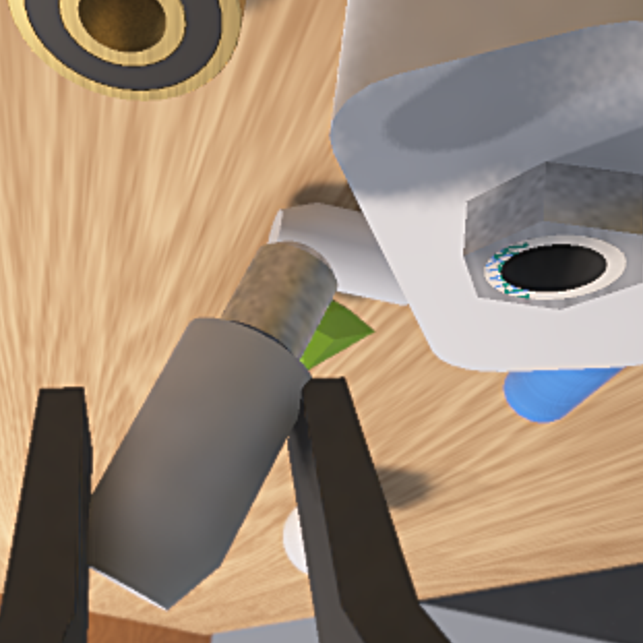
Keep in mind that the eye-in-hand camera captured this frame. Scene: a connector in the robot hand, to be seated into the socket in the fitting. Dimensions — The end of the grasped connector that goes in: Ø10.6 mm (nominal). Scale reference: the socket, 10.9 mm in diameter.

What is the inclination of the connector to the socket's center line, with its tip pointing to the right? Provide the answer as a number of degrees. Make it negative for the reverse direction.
18

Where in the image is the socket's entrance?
(552, 269)

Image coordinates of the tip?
(302, 260)

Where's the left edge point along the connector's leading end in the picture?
(274, 252)

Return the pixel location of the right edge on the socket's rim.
(606, 269)

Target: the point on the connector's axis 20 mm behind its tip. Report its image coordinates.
(225, 401)

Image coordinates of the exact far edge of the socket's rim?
(544, 292)

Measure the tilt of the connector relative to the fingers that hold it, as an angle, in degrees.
37

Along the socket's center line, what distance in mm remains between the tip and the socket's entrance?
3.0 mm

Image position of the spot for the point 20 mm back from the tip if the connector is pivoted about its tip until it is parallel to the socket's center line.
(280, 416)

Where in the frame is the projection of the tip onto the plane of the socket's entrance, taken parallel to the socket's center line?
(305, 239)
